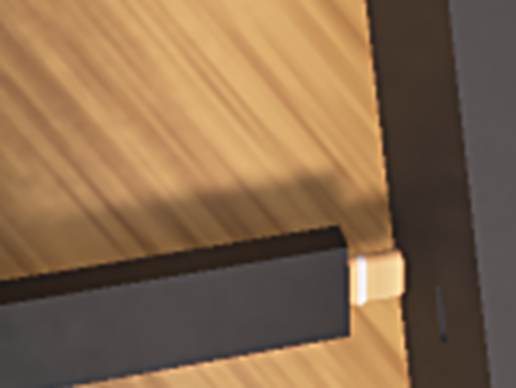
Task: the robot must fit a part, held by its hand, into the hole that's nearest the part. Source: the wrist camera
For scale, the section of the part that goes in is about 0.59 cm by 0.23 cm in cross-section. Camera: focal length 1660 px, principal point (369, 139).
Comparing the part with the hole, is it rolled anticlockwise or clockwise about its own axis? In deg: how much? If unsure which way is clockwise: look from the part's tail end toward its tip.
Unclear from this view: somewhere between 48 degrees clockwise and 20 degrees clockwise. A closer look or another angle would help.

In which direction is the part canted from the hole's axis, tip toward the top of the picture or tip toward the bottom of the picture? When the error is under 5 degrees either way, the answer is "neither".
neither

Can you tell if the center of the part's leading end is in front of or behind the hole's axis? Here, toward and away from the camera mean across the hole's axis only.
behind
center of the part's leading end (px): (399, 271)
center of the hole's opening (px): (441, 315)
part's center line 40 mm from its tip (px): (22, 337)
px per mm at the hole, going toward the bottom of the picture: 9.6
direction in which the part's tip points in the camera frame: [0.96, -0.15, 0.23]
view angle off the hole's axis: 75 degrees
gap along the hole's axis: 2.7 mm
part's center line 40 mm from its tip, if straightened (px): (21, 331)
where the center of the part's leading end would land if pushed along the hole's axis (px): (423, 268)
